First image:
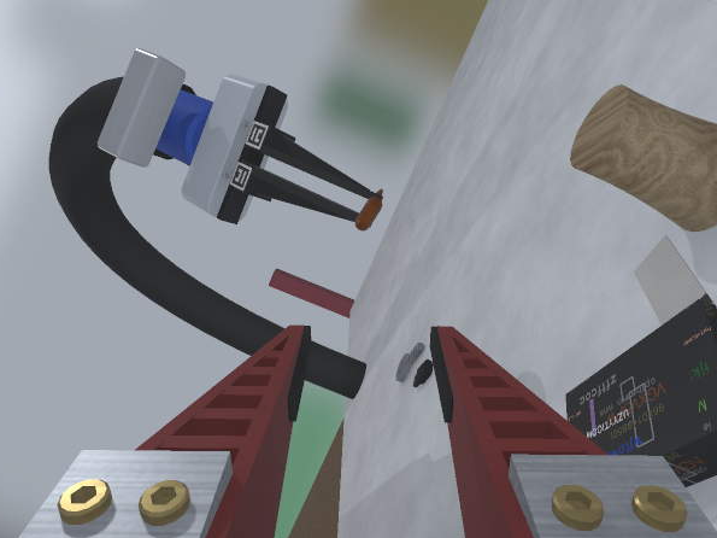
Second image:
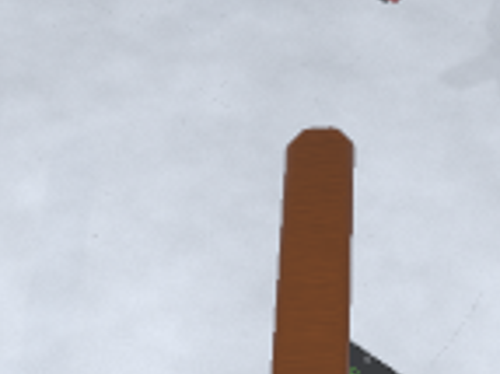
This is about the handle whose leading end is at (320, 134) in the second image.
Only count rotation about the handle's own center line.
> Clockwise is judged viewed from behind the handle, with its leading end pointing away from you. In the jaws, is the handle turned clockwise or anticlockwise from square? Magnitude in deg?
Anticlockwise, 9.5°
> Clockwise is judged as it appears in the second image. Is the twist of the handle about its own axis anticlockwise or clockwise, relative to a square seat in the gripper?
Anticlockwise
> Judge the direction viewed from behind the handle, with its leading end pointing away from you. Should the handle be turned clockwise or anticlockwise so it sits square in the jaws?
Clockwise
